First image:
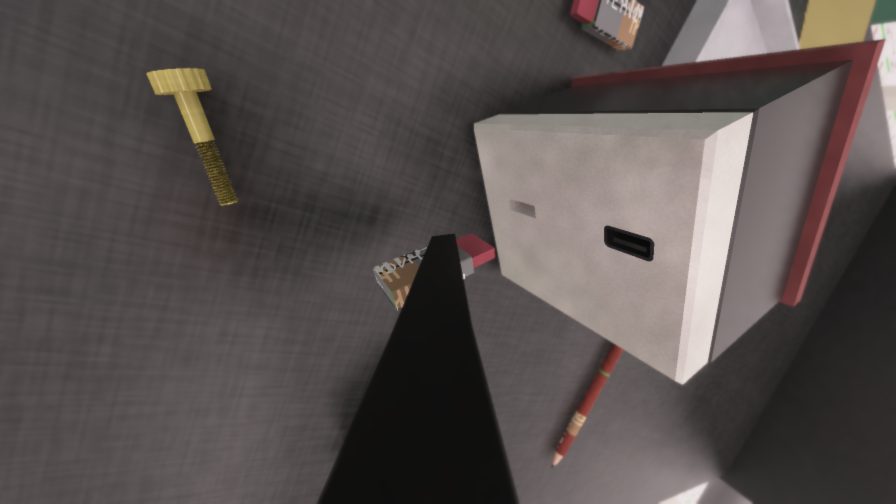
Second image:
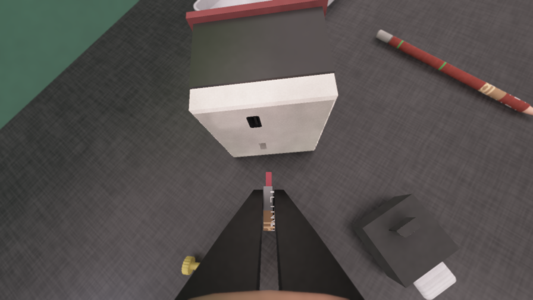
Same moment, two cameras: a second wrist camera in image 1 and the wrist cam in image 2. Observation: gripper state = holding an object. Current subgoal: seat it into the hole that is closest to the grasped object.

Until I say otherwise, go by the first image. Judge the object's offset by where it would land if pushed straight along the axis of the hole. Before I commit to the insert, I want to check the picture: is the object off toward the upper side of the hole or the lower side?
It's off toward the lower side in the picture.

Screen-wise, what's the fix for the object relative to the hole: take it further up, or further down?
Take it further up on the screen.

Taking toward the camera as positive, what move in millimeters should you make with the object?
-3.1 mm

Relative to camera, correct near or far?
Far

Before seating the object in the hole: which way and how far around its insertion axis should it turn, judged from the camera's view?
counterclockwise 5°

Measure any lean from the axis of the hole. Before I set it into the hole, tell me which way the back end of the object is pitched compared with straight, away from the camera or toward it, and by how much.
Toward the camera by 2°

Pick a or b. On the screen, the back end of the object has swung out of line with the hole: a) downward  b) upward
b
